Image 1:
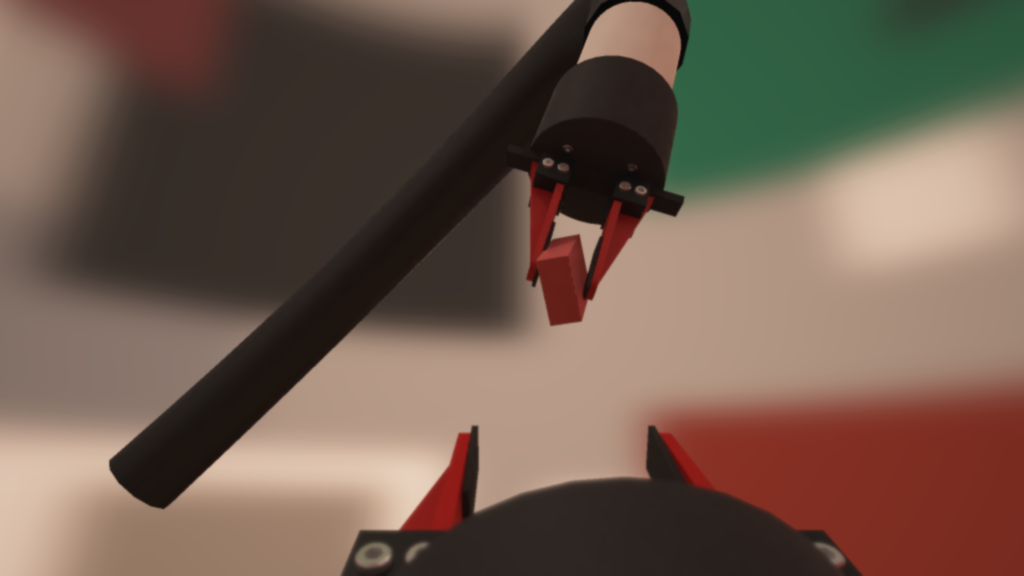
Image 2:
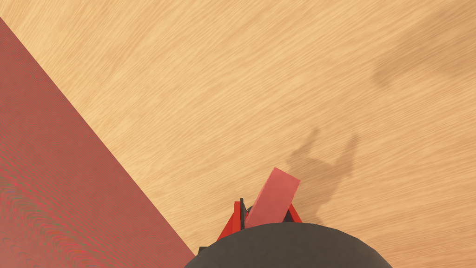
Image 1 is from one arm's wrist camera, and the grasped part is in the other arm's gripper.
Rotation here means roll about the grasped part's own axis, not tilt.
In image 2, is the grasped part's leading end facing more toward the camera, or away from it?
Away
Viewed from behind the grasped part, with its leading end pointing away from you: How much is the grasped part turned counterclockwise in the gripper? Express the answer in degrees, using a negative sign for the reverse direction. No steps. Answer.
-29
